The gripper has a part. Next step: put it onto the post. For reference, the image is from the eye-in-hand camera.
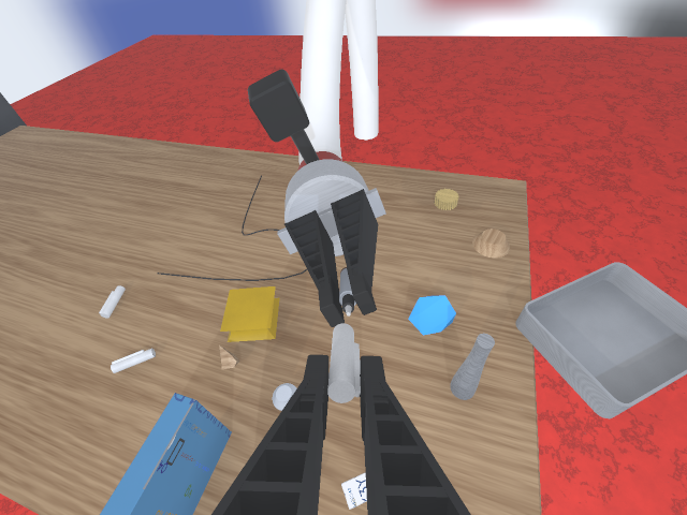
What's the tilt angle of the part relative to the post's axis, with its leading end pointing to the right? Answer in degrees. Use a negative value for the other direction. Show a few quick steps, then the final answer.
Leading end at (343,332)
30 mm back along its center line: (342,368)
If it were straight, that would be at (342,366)
The difference has a component of 0.5 px to the left
At about 2.32 px/mm, that's 0.5 / 2.32 = 0.2 mm
Its rear end leans asin(0.2 / 30) = 0° that way
Answer: 0
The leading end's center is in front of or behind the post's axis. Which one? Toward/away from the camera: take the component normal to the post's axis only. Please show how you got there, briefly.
Leading end at (343,332), post at (348,314)
Gap along the axis ≈ 14.9 mm
Pushed straight on, it lands at (343,319)
Its miss has a component of 5.1 px away from the viewer
Scale that way ≈ 1.63 px/mm
Offset = 5.1 / 1.63 = 3.1 mm
Answer: Behind
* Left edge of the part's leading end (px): (333,332)
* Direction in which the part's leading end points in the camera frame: [0.04, -0.31, 0.95]
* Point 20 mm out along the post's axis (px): (348,332)
